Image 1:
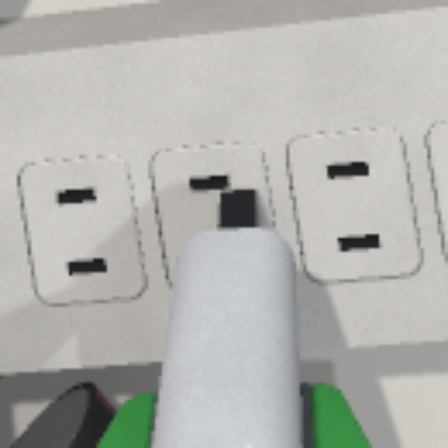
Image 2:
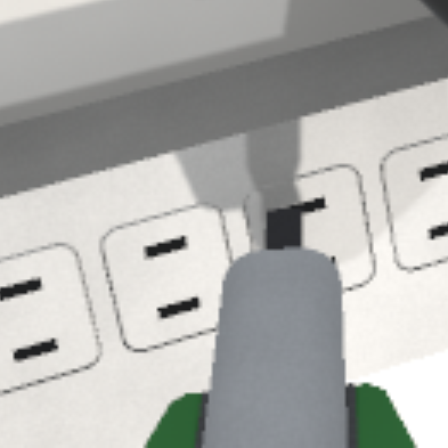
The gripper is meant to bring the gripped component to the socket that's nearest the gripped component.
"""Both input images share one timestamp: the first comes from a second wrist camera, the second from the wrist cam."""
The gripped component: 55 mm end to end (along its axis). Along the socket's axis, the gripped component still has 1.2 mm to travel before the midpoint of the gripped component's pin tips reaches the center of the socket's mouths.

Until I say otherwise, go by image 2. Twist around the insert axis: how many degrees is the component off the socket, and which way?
8°, clockwise
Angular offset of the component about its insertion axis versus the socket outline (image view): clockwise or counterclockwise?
clockwise
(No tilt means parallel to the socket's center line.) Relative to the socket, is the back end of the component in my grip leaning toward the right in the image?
No
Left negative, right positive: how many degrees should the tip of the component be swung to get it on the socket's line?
-8°
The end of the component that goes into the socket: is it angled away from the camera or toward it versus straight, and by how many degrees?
Away from the camera, 6°
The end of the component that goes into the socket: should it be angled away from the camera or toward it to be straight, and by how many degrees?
Toward the camera, 6°
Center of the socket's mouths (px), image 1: (215, 219)
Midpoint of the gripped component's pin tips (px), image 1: (239, 226)
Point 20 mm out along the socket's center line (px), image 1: (188, 297)
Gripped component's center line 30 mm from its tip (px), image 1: (233, 374)
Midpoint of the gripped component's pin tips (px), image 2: (286, 245)
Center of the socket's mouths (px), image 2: (311, 237)
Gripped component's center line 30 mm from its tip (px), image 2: (280, 395)
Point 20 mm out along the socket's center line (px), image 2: (329, 336)
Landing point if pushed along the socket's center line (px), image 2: (285, 240)
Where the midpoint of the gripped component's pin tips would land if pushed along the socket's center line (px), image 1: (241, 222)
